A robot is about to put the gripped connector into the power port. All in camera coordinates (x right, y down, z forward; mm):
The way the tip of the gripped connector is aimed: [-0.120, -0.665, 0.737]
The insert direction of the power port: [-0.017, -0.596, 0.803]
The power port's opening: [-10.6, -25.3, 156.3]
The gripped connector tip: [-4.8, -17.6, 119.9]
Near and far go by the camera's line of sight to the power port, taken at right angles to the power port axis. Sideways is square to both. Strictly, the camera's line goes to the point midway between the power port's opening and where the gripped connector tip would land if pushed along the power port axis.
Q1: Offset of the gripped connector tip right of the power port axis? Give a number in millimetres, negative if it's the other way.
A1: 3.9
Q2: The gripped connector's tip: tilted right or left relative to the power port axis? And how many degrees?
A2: left, 6°
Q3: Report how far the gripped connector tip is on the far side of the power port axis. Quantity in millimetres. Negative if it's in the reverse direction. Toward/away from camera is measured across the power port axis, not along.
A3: -15.9
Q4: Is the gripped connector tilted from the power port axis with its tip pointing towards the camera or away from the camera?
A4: towards
